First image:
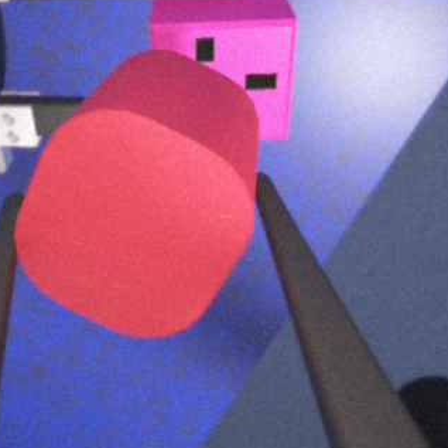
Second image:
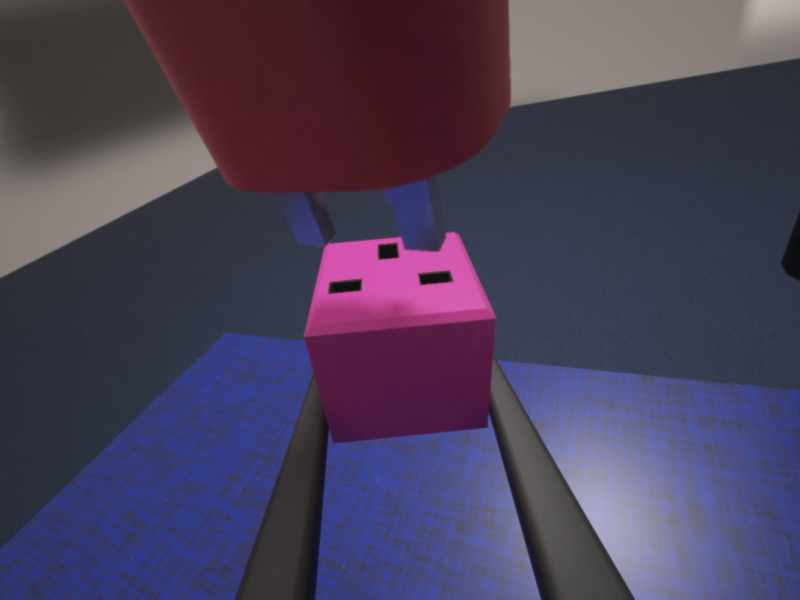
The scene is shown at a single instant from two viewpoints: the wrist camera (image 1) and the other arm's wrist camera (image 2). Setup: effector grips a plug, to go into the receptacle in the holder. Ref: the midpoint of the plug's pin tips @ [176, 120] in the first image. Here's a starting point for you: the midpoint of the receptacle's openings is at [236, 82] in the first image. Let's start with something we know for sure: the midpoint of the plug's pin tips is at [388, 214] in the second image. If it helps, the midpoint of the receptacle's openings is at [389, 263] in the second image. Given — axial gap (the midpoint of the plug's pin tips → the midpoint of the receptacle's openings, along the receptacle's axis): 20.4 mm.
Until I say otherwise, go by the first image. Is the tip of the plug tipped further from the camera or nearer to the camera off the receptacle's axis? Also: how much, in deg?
9.4° further

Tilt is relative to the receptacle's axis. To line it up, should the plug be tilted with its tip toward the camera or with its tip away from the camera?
Tilt it 9.4° with its tip toward the camera.

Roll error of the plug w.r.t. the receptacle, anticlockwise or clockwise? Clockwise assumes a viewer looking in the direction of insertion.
Clockwise

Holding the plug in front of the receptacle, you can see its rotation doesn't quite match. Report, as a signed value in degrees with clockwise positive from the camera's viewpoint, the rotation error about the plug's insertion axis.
+26.2 degrees

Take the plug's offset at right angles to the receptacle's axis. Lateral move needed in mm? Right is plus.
18 mm

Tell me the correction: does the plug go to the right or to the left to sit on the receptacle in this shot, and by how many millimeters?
To the right, 18 millimeters

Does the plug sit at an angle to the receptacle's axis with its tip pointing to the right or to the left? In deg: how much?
7.7° right

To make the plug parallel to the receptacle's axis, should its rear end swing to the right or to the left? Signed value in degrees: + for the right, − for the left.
7.7

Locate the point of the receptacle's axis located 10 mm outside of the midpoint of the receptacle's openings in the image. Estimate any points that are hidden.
[238, 97]

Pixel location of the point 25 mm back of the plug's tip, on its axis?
[159, 158]

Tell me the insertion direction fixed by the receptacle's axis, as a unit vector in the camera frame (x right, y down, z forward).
[0.06, -0.53, 0.85]

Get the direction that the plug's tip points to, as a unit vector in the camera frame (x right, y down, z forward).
[0.21, -0.39, 0.90]

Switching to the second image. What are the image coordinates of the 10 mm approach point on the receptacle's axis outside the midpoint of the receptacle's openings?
[385, 228]

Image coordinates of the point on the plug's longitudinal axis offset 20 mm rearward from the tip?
[359, 107]

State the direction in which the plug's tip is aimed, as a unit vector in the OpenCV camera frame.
[0.21, 0.71, 0.67]

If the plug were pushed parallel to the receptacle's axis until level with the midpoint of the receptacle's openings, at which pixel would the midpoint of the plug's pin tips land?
[397, 300]

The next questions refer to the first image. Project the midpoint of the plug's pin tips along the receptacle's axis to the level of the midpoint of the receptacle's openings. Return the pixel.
[177, 87]

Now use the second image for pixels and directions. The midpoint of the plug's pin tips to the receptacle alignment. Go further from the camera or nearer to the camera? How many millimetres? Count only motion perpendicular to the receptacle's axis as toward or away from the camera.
18 mm further

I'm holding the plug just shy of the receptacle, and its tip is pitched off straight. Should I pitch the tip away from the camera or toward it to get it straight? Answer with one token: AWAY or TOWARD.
TOWARD

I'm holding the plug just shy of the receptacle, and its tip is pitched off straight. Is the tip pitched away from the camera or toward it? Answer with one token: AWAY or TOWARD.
AWAY

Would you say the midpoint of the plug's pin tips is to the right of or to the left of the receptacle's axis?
Right

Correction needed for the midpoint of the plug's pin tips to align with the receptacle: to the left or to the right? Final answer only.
Left
